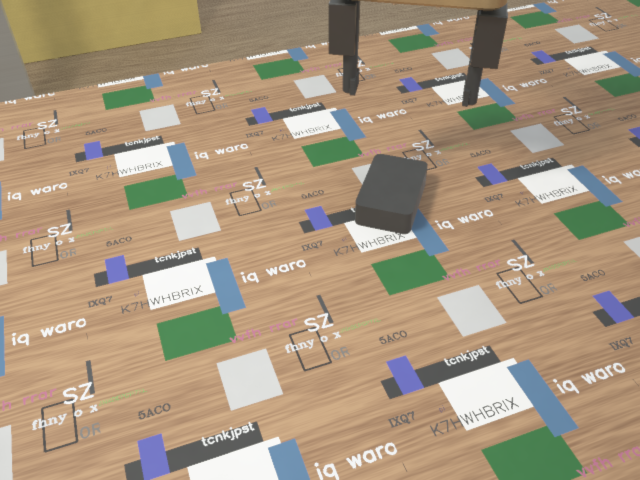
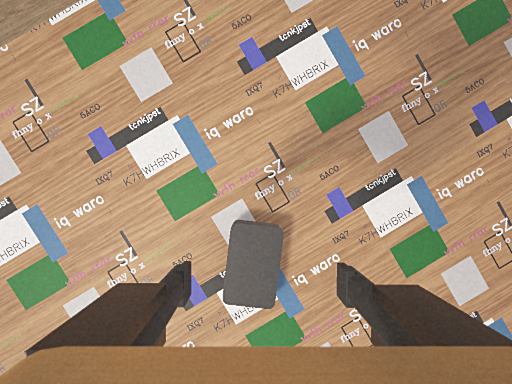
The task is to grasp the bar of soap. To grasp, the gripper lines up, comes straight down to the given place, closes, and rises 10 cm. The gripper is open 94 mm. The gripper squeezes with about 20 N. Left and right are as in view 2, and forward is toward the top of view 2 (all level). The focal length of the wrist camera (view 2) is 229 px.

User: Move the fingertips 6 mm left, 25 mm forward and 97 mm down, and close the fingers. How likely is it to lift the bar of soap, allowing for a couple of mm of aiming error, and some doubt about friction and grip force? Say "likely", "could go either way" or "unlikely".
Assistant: could go either way
